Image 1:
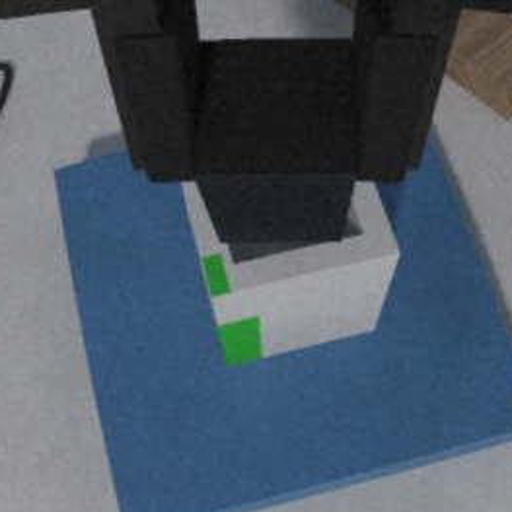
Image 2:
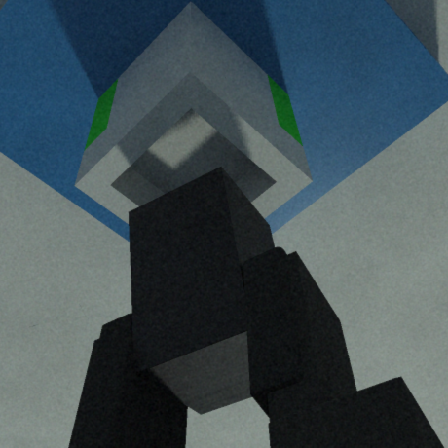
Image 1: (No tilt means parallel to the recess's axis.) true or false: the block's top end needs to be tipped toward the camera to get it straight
false

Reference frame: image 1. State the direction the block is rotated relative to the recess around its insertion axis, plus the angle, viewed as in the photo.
clockwise, 15°

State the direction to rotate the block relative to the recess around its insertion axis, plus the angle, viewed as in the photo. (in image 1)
counterclockwise, 15°

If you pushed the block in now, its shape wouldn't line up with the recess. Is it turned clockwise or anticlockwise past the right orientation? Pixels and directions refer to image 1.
It's turned clockwise past it.

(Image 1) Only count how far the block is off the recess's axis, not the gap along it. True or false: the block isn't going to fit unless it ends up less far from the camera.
False
